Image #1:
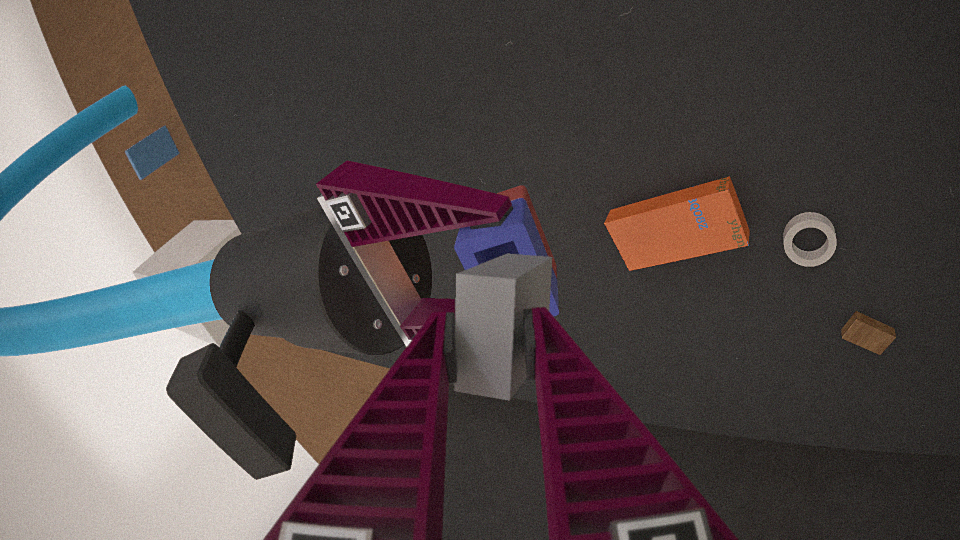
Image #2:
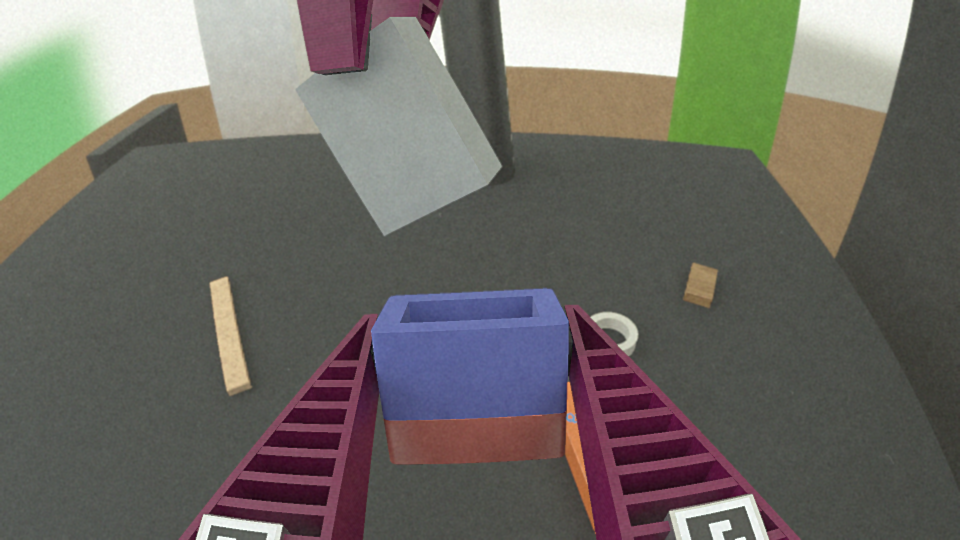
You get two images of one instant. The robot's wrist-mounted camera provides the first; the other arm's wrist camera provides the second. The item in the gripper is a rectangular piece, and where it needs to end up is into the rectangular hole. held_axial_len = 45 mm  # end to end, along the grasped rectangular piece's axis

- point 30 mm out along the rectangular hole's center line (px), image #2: (463, 188)
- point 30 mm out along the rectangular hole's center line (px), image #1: (504, 329)
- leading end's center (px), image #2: (442, 200)
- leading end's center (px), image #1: (527, 302)

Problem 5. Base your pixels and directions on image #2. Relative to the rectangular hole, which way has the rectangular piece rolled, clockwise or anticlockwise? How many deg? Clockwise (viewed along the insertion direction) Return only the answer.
19 degrees clockwise
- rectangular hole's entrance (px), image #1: (508, 281)
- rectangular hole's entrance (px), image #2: (469, 308)

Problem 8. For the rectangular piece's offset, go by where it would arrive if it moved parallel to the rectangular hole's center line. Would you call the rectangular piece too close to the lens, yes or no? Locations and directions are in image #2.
No

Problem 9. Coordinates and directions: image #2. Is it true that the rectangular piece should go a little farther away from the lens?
No
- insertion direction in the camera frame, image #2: [0.05, 0.97, 0.24]
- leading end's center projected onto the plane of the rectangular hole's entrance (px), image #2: (448, 297)

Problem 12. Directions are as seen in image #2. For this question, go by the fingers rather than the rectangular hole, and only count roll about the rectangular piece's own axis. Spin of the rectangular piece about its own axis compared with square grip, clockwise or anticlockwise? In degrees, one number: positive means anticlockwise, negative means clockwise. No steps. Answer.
-5
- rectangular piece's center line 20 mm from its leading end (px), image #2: (403, 134)

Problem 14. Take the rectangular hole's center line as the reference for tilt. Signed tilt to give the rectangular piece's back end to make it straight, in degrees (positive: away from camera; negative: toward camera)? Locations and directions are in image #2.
+4°

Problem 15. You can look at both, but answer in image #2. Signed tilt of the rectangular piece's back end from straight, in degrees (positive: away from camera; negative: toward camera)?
-4°
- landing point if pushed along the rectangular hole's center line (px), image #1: (528, 261)

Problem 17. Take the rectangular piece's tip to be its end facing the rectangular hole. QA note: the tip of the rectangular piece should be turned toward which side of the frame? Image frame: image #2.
Left

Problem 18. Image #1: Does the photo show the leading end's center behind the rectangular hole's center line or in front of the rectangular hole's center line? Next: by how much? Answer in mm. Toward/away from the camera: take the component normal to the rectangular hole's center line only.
9.5 mm in front

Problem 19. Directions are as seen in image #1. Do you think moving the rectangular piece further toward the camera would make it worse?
Yes
